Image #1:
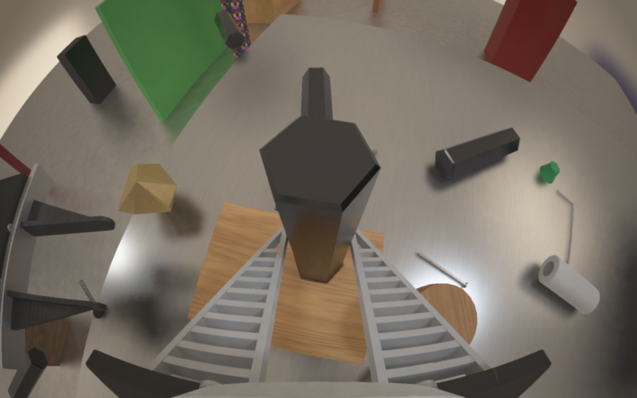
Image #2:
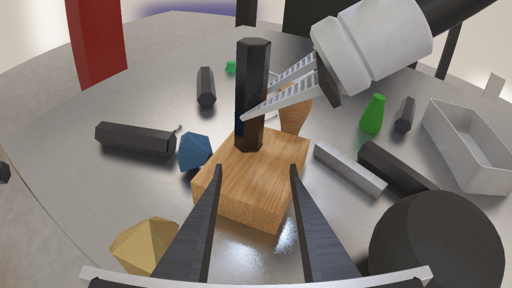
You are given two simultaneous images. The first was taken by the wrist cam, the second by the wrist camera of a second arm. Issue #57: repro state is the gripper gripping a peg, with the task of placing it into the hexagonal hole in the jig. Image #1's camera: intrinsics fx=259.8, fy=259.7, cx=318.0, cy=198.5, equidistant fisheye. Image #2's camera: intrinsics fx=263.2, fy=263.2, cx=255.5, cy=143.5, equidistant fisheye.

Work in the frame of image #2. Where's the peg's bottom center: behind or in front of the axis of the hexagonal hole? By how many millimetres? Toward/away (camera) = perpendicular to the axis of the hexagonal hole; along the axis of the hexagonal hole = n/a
in front, 0.1 mm
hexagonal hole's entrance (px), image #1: (318,260)
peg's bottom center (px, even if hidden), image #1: (318,259)
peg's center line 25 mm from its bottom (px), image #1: (318,249)
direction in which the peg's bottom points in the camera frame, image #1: [0.00, 0.44, 0.90]
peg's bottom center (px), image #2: (248,143)
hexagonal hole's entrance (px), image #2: (248,144)
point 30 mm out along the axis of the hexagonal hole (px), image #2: (250,118)
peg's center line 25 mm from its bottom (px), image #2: (249,122)
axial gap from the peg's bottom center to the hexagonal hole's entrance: 0.3 mm
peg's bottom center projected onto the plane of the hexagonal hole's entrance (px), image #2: (248,144)
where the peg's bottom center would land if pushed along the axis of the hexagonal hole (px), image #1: (318,259)
